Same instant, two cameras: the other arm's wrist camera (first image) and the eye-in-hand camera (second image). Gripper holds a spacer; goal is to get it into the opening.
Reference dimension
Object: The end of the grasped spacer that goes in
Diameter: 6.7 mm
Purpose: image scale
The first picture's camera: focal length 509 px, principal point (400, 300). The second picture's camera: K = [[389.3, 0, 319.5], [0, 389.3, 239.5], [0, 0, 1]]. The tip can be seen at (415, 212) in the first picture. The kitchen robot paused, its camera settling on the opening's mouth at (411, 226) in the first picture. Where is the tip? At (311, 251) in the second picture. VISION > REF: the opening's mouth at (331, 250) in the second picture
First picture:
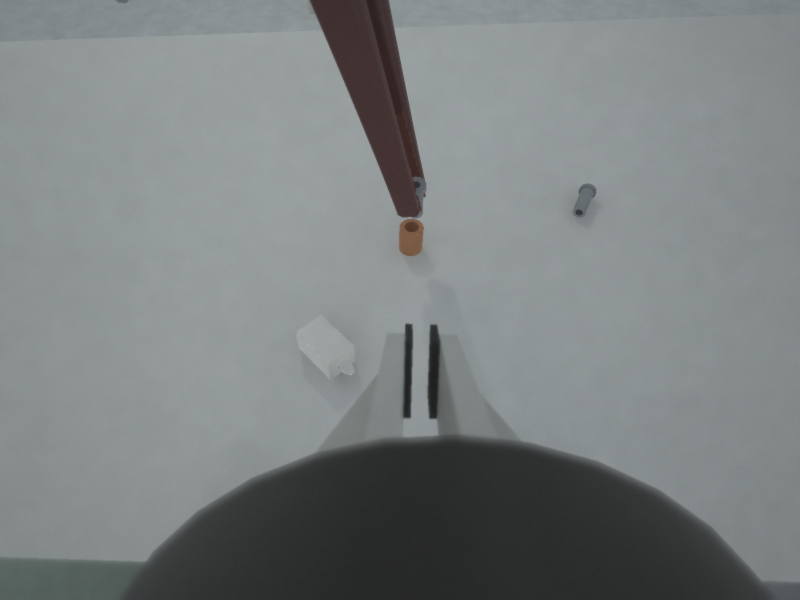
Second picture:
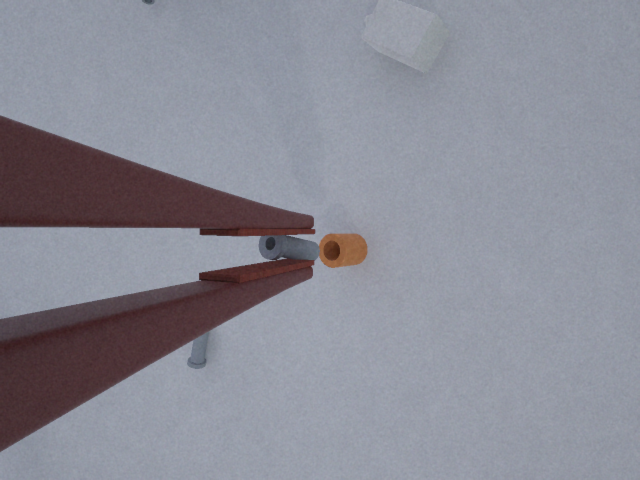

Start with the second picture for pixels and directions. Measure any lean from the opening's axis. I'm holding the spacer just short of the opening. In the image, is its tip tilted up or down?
Down
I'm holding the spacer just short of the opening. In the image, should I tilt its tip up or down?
Up
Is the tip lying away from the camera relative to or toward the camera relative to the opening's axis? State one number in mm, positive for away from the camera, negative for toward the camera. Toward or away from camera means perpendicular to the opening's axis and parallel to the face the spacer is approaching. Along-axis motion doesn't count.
1.5
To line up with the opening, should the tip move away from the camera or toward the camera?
Toward
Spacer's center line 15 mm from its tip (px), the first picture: (415, 191)
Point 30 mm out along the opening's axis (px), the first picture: (414, 177)
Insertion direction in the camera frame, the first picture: [-0.02, 0.60, 0.80]
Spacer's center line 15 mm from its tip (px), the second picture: (280, 245)
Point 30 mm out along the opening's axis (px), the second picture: (270, 254)
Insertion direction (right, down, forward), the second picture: [0.58, -0.02, 0.81]
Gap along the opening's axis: 9.4 mm
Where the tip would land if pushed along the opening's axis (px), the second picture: (327, 250)
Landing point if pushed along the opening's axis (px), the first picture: (414, 227)
